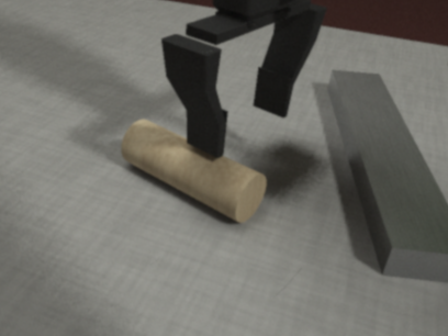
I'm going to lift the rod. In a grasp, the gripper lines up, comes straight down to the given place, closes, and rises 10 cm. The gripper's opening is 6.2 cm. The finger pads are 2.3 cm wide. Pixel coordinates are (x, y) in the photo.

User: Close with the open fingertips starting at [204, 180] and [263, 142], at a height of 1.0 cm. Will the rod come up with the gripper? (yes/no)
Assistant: no
